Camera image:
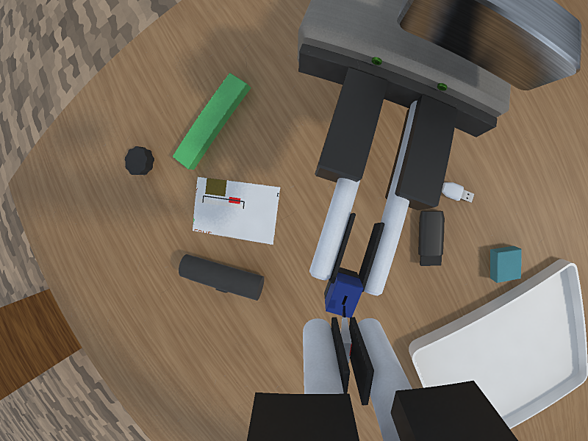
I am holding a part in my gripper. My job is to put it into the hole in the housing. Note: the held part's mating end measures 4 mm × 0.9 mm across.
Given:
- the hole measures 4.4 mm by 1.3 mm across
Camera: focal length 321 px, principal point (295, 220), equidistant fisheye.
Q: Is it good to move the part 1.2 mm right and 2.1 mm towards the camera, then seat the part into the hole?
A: Not yet. Tilt the part's tail end 4° right, pivoting on its tip. Roll it 14° clockwise, as seen from its tail end. Then make that move, and guide it straight in.

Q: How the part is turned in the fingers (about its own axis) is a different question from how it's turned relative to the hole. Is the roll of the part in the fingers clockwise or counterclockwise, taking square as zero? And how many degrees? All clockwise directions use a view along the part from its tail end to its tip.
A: Can't tell exactly from this view: somewhere between 23° clockwise and 5° counterclockwise. I'd look again from closer, or from another side.
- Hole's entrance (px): (344, 300)
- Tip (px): (343, 309)
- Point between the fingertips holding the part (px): (341, 332)
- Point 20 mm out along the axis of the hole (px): (349, 321)
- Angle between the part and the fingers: 7°
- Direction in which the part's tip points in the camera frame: [0.13, -0.14, 0.98]
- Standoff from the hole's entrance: 4.5 mm
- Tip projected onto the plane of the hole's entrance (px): (342, 305)
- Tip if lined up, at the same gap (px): (345, 304)
